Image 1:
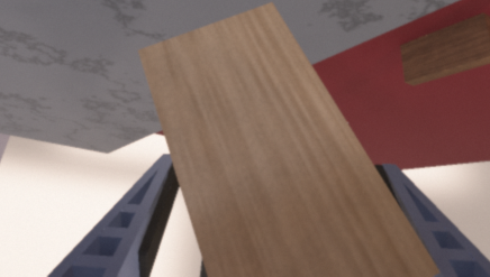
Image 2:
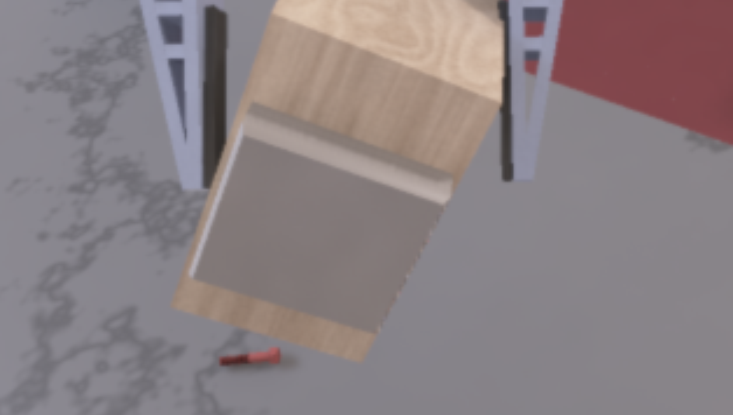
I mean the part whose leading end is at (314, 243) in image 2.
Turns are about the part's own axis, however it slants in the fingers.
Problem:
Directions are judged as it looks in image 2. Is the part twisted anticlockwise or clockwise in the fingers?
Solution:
clockwise
